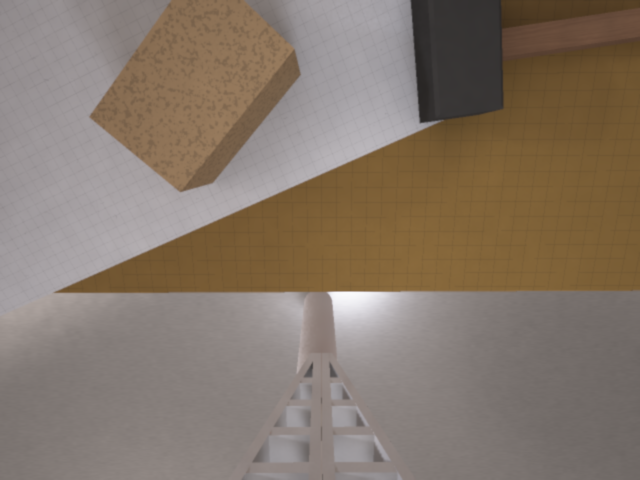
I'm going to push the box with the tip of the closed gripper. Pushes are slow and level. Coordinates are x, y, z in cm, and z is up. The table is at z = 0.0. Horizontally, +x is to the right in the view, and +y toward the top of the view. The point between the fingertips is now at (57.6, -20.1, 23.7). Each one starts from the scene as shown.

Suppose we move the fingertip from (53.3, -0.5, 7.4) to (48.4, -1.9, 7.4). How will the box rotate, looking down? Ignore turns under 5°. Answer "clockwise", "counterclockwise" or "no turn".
counterclockwise

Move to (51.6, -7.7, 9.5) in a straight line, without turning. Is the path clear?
Yes

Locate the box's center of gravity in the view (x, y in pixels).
(207, 93)

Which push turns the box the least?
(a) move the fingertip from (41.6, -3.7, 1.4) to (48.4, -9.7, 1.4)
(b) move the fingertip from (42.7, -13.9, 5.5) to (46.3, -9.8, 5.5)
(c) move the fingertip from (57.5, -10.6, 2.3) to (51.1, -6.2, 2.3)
(b)

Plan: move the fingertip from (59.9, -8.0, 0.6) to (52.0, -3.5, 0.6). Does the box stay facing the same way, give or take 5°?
No
